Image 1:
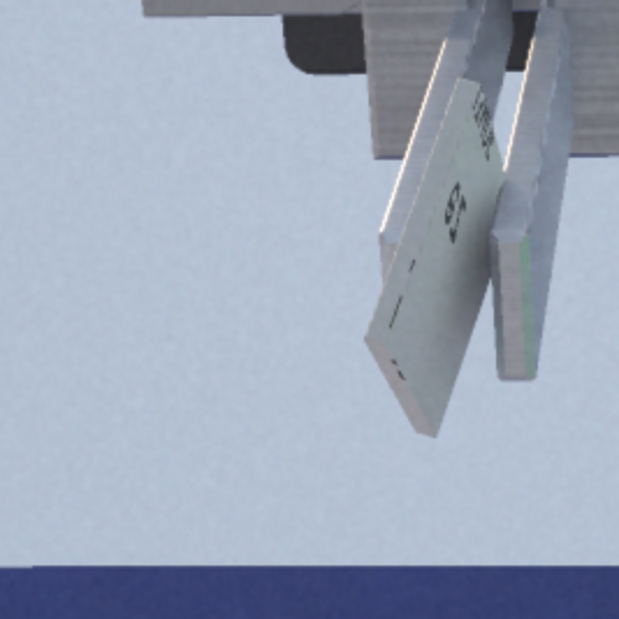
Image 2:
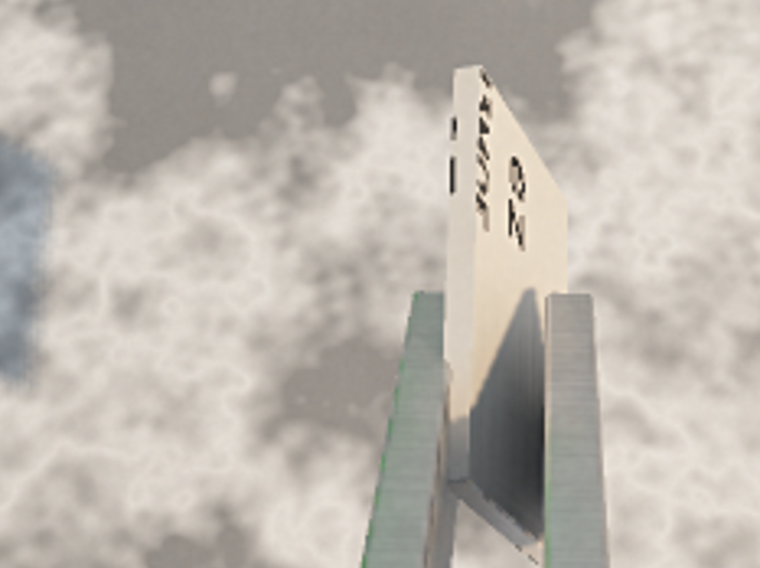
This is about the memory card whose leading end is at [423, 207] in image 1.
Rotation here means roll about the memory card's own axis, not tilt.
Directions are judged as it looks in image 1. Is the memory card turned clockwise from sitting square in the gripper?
Yes
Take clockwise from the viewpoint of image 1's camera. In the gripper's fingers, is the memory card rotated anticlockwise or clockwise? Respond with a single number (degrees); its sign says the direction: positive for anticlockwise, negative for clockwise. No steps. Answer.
-17
